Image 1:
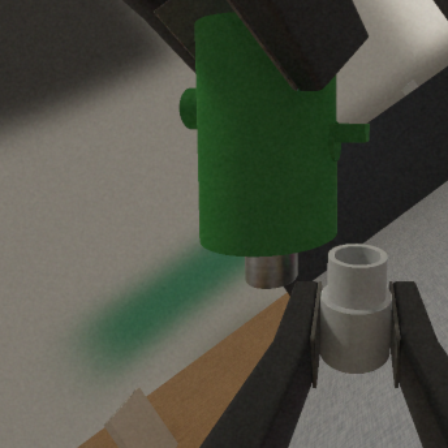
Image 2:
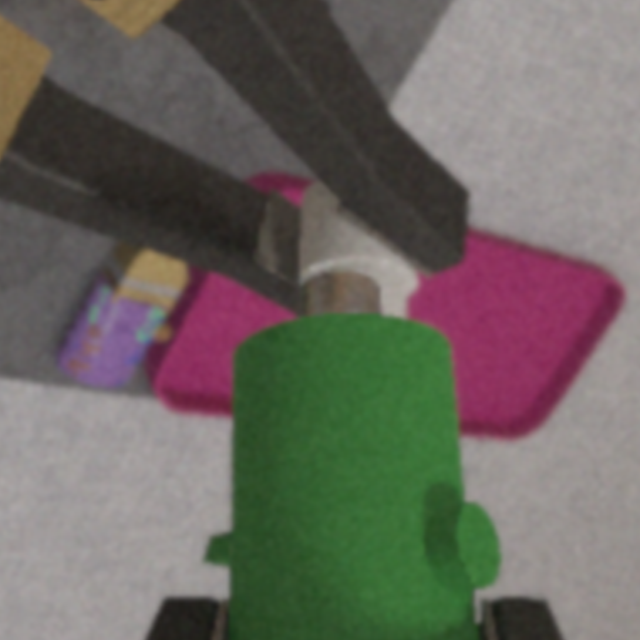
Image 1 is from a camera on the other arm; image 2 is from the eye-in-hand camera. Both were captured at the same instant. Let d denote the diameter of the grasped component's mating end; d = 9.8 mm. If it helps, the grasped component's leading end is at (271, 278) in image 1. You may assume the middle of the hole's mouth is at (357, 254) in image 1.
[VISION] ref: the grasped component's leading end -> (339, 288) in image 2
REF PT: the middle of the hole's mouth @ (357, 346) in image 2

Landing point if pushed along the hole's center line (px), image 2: (339, 268)
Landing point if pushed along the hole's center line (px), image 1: (271, 291)
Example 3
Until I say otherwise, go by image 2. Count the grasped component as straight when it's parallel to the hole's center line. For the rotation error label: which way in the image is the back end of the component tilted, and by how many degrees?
Right, 3°
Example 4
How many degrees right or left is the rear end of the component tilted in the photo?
3° right.
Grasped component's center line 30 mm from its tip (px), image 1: (269, 119)
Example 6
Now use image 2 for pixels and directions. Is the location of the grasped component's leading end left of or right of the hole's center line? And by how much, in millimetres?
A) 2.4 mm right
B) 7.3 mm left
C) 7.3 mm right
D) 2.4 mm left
D
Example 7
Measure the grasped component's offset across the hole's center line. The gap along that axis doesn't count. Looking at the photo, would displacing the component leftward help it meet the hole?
No
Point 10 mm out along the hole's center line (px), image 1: (359, 214)
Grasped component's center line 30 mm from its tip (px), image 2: (350, 547)
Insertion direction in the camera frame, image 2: [0.00, -0.88, 0.48]
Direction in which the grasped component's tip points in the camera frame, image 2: [-0.05, -0.88, 0.47]
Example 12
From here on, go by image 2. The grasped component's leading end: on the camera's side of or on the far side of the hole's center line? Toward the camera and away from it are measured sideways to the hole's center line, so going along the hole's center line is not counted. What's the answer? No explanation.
Camera's side
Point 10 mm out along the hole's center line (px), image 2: (356, 414)
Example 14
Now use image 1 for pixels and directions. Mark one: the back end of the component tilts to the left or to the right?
left
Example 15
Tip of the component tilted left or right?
Right
